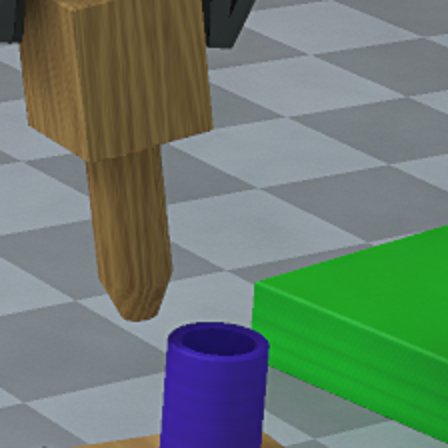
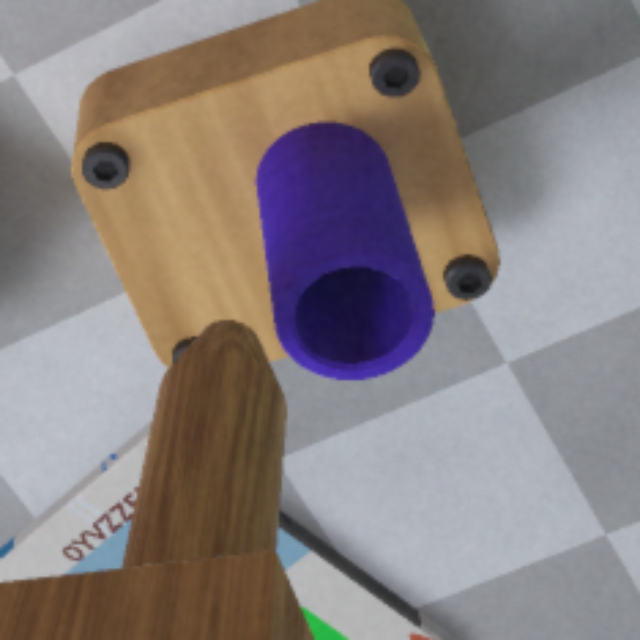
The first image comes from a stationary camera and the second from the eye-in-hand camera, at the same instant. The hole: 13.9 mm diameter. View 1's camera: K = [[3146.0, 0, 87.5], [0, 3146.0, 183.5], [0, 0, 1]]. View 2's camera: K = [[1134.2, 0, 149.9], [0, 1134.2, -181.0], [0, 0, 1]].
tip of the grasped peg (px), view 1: [139, 313]
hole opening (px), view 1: [218, 340]
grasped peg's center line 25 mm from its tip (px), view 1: [126, 186]
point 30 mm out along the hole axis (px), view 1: [230, 185]
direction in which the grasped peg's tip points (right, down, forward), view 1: [0.10, 0.93, 0.36]
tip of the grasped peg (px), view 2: [230, 344]
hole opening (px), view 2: [354, 319]
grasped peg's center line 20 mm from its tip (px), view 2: [208, 501]
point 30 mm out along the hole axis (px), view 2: [408, 559]
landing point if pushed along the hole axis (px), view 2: [228, 314]
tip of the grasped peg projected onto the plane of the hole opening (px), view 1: [138, 337]
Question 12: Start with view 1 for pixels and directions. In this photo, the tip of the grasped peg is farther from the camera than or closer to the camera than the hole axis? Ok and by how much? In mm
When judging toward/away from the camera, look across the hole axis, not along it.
1.7 mm closer
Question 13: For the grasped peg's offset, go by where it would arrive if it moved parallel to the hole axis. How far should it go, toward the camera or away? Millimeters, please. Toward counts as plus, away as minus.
-1.7 mm
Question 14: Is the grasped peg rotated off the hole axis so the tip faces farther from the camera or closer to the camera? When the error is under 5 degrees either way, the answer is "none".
none
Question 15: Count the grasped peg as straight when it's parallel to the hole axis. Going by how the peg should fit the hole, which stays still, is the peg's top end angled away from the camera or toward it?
The top end is angled 2.6 degrees toward the camera.
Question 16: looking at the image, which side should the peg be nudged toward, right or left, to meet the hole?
right
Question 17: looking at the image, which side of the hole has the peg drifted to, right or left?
left
